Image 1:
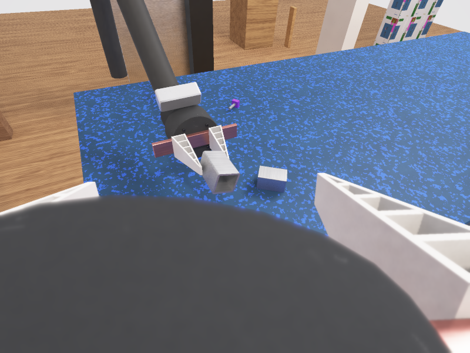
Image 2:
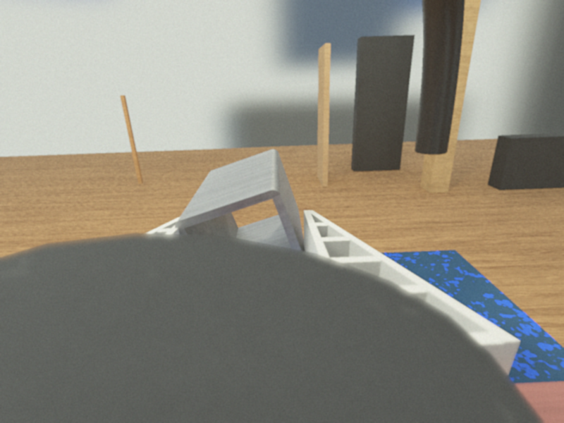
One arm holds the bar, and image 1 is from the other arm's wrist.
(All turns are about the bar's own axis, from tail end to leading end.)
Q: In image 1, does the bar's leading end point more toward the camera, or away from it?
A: Toward

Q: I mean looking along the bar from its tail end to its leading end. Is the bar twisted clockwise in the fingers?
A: No

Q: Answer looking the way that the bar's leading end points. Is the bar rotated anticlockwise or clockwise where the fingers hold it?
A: Anticlockwise

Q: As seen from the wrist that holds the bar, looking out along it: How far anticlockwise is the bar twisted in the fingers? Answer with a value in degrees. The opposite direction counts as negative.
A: 17

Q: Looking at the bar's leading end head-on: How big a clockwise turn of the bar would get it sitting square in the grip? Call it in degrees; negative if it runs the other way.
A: -17
